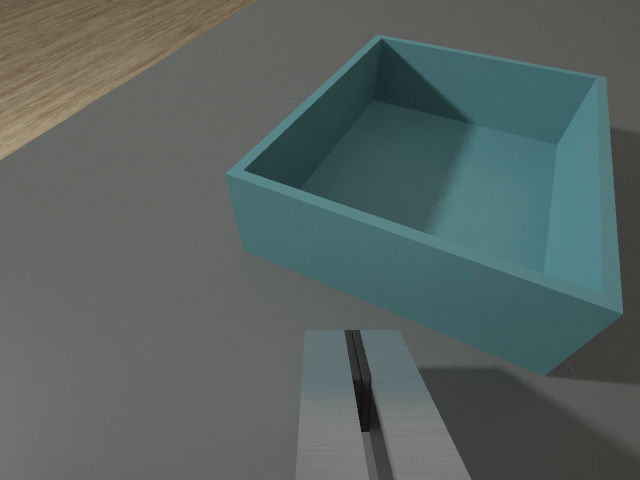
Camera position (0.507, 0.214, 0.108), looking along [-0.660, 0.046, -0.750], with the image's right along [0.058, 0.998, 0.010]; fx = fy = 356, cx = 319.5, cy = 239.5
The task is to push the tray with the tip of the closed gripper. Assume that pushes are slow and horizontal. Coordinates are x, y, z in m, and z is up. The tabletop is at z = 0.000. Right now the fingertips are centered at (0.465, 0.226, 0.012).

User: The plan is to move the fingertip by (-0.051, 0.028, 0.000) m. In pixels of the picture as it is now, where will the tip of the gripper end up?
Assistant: (408, 220)

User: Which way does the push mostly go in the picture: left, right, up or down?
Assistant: up

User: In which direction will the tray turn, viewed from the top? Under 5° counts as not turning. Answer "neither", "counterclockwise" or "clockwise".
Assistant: neither

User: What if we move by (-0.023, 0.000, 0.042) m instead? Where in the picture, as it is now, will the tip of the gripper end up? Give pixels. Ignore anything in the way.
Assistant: (353, 181)

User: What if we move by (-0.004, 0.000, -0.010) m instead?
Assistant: (347, 351)
